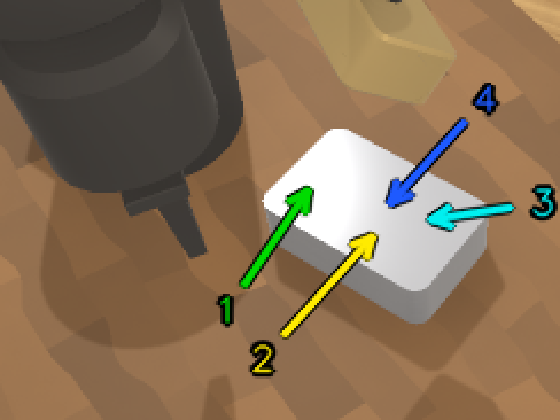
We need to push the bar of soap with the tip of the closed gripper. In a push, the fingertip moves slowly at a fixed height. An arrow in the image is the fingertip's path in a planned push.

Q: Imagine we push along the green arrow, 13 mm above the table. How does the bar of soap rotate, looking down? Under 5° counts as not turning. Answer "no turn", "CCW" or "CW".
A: CW
